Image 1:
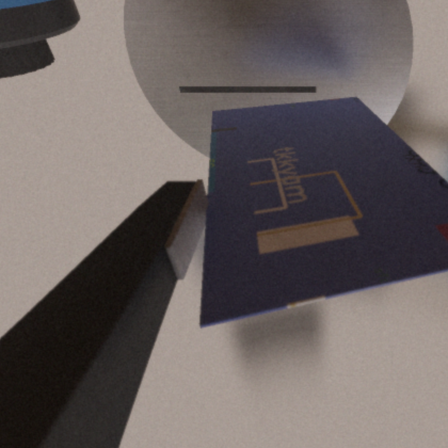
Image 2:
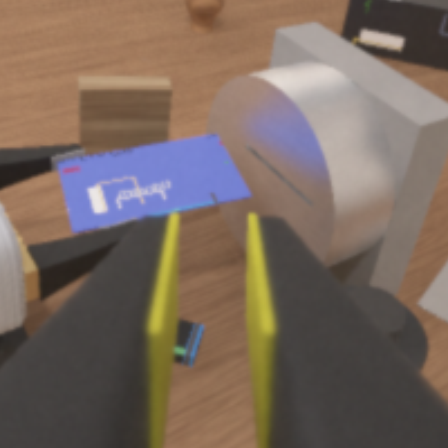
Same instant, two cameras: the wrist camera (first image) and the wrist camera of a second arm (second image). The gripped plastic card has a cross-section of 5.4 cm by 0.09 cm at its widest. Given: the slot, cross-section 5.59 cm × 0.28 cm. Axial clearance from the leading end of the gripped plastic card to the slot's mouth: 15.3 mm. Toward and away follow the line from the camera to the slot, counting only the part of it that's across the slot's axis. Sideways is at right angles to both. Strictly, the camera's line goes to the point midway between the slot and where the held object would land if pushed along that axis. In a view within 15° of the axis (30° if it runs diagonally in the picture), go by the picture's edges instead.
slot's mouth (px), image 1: (247, 89)
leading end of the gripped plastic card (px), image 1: (287, 104)
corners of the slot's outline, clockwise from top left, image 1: (178, 86), (316, 86), (316, 92), (180, 92)
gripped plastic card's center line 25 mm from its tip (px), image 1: (301, 131)
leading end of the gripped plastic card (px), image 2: (233, 163)
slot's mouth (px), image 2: (277, 173)
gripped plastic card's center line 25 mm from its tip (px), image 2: (186, 172)
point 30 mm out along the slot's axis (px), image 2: (229, 189)
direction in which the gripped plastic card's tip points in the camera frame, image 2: [0.95, -0.17, 0.28]
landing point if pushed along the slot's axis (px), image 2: (257, 156)
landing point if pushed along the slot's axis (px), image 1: (291, 88)
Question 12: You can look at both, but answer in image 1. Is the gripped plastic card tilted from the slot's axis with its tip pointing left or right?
left
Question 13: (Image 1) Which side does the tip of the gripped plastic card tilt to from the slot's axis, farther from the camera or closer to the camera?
farther
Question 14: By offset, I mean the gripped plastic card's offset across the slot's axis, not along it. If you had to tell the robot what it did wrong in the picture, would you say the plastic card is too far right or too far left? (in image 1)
I'd say it's too far right.
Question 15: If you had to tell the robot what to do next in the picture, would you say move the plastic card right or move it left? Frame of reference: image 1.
I'd say move it left.
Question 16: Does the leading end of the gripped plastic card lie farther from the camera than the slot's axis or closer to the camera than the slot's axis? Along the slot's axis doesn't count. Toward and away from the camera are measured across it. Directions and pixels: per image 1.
closer
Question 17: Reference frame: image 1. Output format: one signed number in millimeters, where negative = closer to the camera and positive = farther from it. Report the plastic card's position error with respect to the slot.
-7.0
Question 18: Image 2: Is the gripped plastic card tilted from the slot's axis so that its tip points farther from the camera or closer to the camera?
closer
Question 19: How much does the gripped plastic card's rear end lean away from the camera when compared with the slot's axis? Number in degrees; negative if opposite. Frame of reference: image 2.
+14
